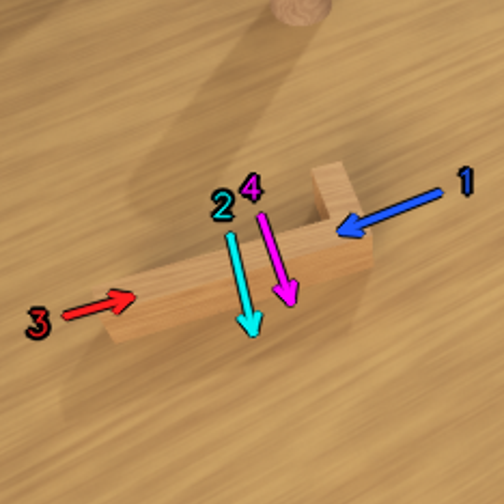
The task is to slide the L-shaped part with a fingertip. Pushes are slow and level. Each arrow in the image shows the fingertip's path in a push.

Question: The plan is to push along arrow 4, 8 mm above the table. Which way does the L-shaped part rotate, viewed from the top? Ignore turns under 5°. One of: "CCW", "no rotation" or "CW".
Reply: CW
